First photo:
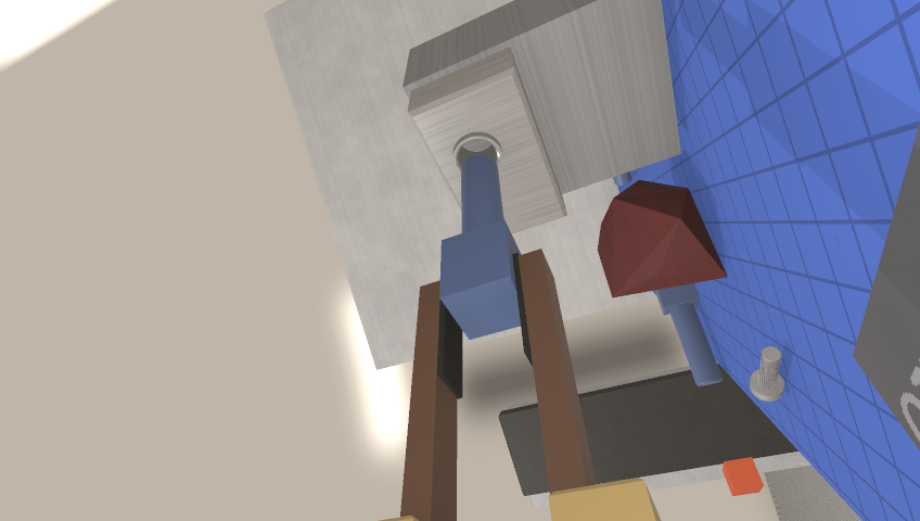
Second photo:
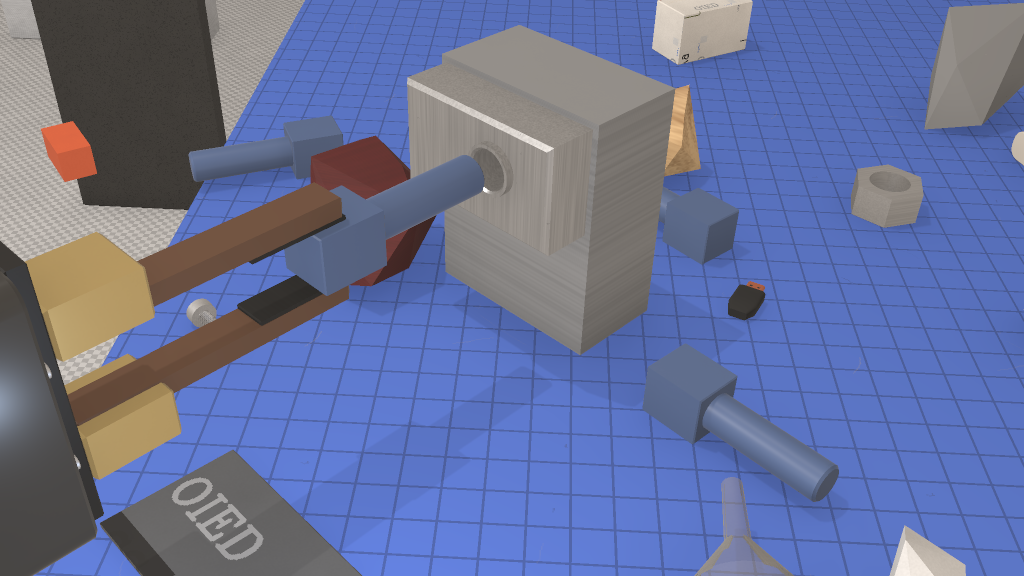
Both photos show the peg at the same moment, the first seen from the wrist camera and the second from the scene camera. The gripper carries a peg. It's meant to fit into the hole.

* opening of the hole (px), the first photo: (477,158)
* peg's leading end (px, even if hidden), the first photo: (479,170)
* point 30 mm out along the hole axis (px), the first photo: (480,200)
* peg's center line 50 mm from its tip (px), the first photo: (484,249)
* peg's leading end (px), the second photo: (471,173)
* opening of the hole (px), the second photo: (486,171)
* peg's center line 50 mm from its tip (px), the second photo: (368,223)
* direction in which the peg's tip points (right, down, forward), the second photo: [0.70, -0.42, 0.58]
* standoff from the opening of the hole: 5.8 mm
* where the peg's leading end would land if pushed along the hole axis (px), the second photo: (482,168)
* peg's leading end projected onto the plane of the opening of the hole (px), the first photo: (479,162)

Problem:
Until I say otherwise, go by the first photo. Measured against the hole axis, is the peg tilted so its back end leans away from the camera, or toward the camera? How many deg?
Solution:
toward, 0.1°
